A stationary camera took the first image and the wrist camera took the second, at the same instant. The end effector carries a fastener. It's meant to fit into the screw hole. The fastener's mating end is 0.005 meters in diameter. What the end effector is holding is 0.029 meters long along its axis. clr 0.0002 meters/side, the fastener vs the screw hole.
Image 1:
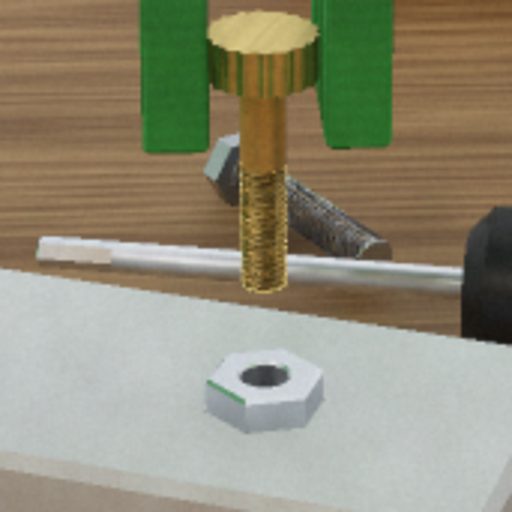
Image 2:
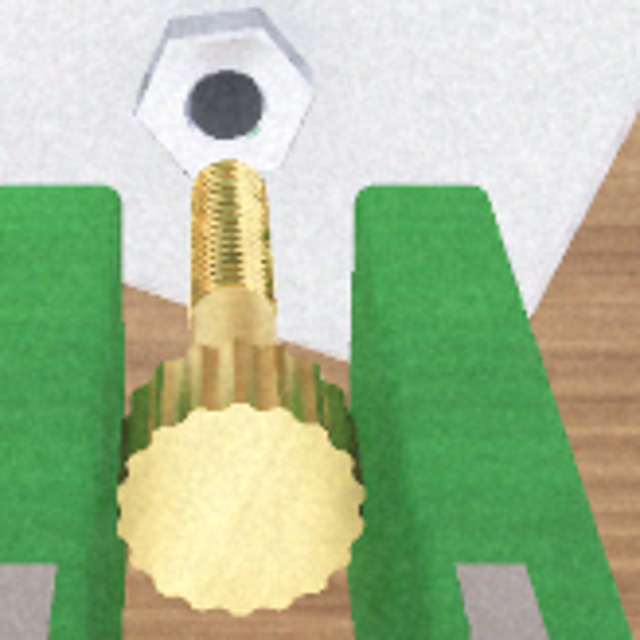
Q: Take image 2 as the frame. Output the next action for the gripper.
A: It's lined up and straight, so slide it straight in.
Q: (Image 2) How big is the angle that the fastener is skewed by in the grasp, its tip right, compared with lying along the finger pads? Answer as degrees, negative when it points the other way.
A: 0
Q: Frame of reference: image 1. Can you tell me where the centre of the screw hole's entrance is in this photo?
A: (264, 374)
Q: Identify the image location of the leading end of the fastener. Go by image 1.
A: (264, 283)
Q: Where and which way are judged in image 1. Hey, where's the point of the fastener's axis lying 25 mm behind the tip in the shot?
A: (262, 68)
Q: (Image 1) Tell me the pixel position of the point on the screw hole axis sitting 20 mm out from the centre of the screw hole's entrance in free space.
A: (263, 207)
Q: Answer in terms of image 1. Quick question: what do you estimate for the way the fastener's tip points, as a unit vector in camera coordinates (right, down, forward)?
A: [0.00, 0.93, 0.36]
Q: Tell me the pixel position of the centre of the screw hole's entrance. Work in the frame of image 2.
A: (226, 108)
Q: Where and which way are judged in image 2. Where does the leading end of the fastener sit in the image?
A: (228, 191)
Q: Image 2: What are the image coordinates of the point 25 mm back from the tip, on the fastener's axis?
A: (238, 452)
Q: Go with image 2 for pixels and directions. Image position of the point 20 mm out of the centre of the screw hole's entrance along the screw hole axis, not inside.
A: (231, 268)
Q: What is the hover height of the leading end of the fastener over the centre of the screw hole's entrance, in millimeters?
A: 11.0 mm
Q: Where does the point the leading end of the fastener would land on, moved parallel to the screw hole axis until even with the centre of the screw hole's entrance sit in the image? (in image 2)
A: (225, 110)
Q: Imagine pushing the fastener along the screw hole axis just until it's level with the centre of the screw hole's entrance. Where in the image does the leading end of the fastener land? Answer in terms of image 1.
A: (264, 374)
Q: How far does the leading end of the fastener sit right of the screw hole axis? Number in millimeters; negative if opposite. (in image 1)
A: 0.0
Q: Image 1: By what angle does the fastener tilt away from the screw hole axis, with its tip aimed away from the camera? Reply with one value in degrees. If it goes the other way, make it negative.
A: 0
